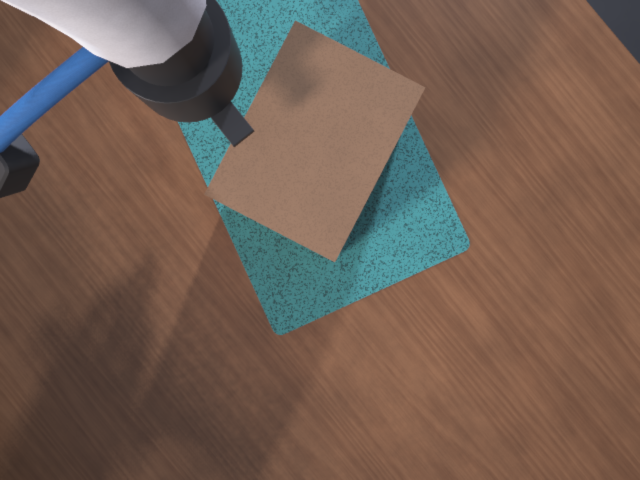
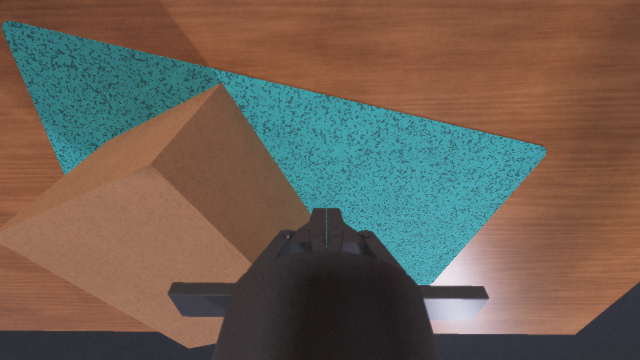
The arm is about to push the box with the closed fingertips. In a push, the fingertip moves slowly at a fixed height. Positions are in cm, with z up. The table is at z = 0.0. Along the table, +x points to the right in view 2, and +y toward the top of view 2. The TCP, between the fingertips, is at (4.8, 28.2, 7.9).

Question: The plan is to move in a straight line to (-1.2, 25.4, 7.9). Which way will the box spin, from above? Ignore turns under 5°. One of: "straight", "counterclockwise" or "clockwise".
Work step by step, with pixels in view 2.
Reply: The push goes from (326, 216) to (234, 245).
In view 2, it goes mostly left.
The center of mass is at (203, 228). Projected to the push's height, it's at (189, 259).
The push's line passes through the center of mass.
Pushing left, through the center of mass, slides it with almost no turn.
Answer: straight
